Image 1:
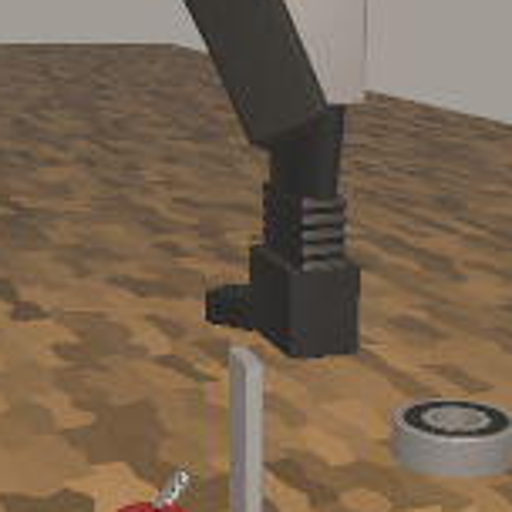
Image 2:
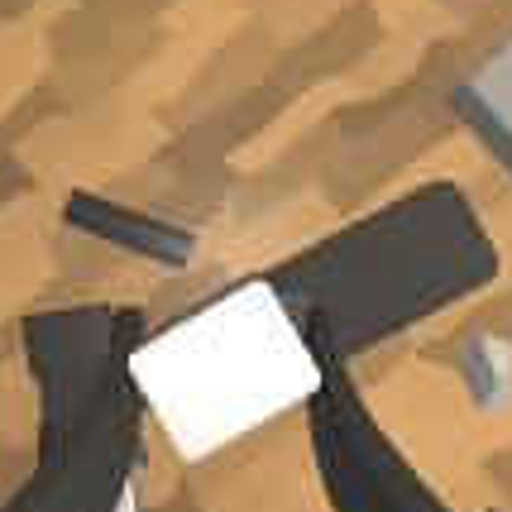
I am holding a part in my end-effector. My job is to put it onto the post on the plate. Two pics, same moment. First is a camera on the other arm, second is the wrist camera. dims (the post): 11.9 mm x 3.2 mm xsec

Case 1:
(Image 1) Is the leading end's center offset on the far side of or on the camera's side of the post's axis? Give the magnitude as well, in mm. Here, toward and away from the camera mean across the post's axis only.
far side, 6.8 mm

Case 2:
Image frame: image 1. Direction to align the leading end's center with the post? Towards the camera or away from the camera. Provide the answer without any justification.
towards

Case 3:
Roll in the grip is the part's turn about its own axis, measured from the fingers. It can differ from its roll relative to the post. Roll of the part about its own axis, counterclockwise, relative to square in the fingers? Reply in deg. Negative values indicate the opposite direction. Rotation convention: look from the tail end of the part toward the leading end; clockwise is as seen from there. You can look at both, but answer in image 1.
31

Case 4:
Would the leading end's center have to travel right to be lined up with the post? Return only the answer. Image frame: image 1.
no

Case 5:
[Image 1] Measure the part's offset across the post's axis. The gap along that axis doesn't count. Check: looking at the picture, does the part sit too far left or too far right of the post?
Too far right

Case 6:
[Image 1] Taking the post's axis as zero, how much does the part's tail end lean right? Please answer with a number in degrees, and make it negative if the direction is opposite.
-1

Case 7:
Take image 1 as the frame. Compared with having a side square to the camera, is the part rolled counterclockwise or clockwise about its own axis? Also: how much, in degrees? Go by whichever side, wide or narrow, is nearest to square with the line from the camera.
counterclockwise, 21 degrees

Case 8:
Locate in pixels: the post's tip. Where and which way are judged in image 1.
[245, 356]

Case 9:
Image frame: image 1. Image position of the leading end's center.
[303, 340]

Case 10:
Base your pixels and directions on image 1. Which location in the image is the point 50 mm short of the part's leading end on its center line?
[302, 47]

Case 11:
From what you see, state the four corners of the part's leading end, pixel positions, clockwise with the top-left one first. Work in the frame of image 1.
[249, 327], [315, 320], [360, 353], [290, 361]

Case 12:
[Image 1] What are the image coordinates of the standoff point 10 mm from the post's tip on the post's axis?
[245, 300]

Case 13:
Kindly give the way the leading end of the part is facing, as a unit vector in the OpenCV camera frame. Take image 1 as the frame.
[-0.02, 0.92, 0.40]

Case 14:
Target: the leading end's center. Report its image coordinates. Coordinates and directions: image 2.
[224, 328]

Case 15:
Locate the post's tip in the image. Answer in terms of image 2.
[269, 374]

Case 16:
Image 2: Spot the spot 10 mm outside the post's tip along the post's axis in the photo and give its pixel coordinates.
[271, 380]

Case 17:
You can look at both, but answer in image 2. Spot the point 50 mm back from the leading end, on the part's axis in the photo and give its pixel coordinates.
[224, 357]

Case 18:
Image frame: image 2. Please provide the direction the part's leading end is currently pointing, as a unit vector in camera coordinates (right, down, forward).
[0.00, 0.01, 1.00]

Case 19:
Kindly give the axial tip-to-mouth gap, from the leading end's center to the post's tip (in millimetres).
1.1 mm

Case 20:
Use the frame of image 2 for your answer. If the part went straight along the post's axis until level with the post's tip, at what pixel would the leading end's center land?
[224, 327]

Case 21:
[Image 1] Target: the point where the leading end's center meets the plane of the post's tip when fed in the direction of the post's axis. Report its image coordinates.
[303, 346]

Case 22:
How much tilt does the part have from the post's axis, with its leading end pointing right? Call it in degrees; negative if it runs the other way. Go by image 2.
-1
